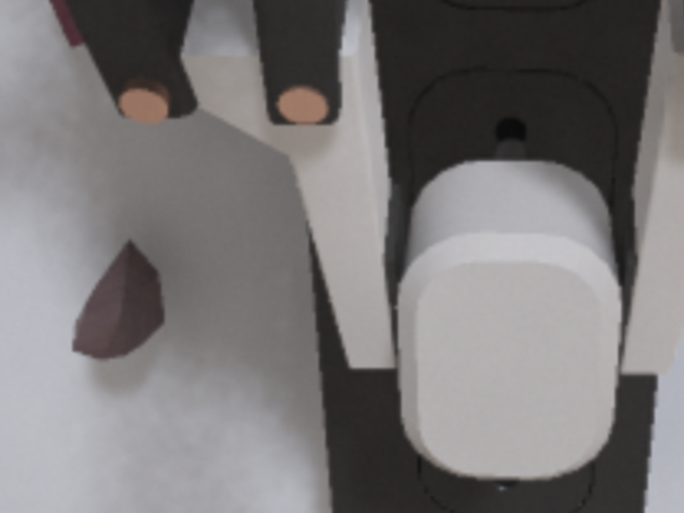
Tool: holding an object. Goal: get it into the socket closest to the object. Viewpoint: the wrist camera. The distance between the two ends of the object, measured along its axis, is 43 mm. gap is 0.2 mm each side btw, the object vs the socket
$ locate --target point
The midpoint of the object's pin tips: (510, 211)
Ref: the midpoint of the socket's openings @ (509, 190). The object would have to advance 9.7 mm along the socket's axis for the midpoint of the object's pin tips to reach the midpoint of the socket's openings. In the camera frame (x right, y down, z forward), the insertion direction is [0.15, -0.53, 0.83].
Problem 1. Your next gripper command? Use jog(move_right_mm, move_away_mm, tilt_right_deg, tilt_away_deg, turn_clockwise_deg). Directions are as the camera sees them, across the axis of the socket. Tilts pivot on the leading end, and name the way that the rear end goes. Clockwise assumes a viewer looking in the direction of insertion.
jog(-0.5, 1.5, -4, 1, 0)

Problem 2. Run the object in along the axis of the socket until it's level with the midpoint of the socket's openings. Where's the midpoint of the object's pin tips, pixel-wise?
(514, 182)

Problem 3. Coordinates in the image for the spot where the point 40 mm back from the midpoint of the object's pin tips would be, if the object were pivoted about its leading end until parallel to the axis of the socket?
(485, 361)

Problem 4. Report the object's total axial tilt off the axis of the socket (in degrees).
4°
